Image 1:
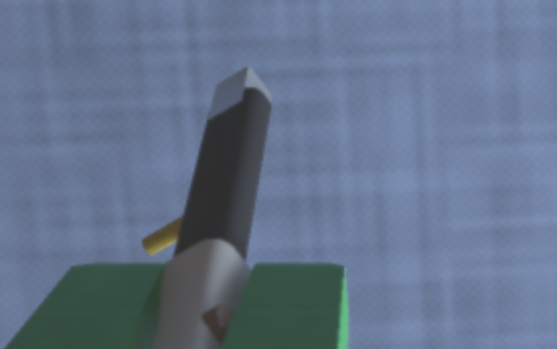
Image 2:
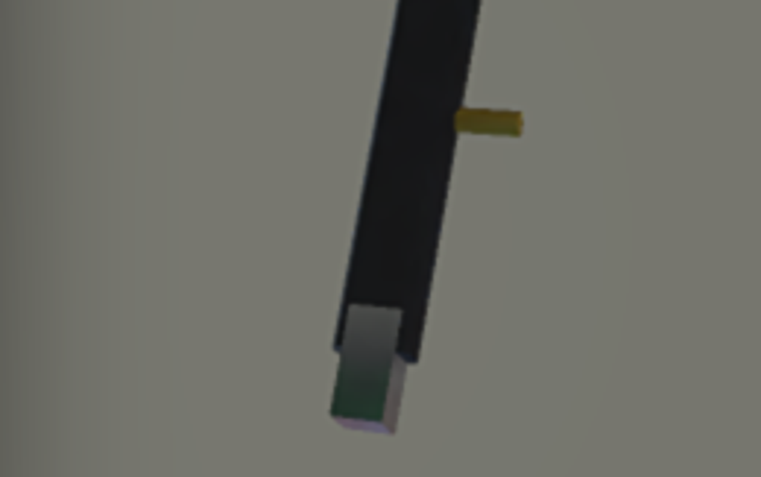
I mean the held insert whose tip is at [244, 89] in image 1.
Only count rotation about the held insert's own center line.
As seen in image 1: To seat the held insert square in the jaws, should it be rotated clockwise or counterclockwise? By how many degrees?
clockwise, 30 deg
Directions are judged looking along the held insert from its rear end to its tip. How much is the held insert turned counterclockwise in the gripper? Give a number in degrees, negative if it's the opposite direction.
30
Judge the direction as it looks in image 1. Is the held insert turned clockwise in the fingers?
no
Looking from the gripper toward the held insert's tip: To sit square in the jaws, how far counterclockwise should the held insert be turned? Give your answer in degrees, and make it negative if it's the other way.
-30
